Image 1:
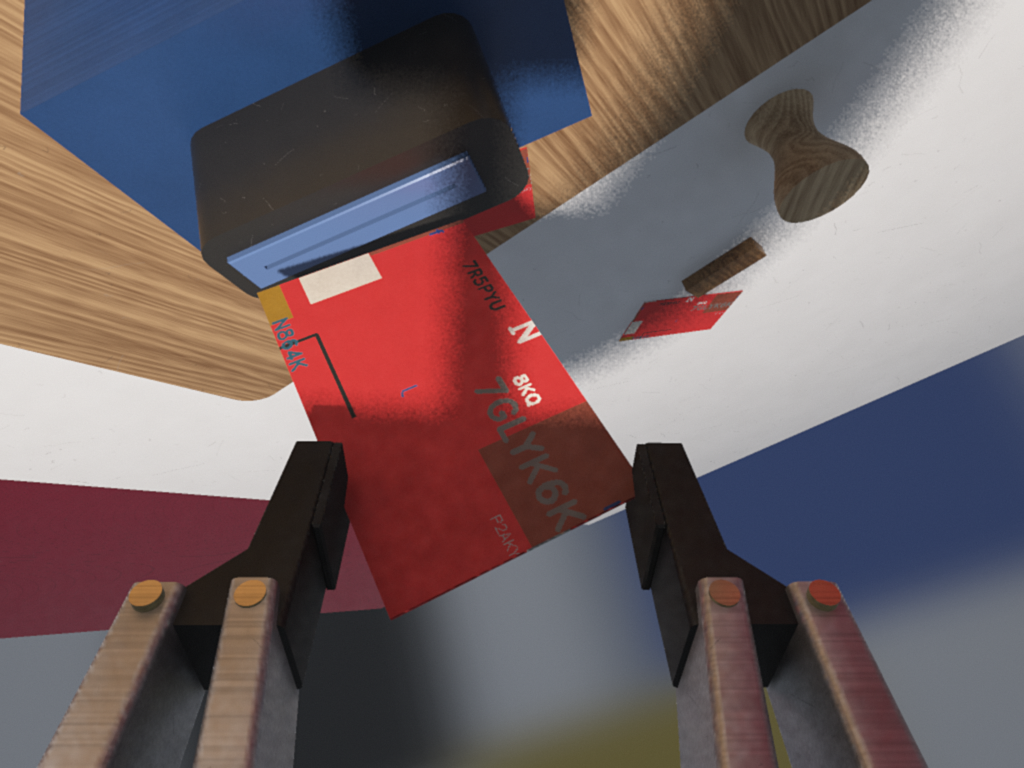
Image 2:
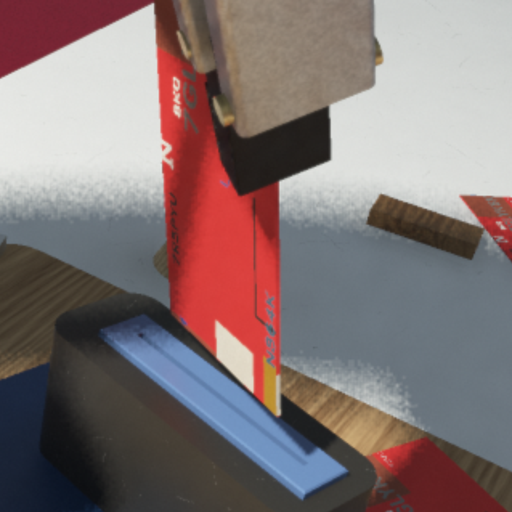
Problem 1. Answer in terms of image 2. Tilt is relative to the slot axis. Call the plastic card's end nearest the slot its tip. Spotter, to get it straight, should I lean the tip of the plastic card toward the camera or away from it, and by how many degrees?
Away from the camera, 5°
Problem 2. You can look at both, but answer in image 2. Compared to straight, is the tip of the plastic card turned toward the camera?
Yes
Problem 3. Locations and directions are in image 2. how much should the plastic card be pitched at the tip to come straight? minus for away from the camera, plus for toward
-5°
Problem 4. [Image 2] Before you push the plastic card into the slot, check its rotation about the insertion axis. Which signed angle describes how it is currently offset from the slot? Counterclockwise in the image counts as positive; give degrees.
-19°
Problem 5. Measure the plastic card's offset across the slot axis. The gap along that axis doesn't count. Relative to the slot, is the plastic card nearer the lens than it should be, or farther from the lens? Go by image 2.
Nearer
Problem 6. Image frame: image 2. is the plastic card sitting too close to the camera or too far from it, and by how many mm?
too close to the camera, 1.0 mm
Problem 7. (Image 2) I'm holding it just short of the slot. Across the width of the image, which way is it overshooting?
To the left.
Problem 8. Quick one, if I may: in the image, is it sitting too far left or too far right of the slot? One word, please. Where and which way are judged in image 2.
left
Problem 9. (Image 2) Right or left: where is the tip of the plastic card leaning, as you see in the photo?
right
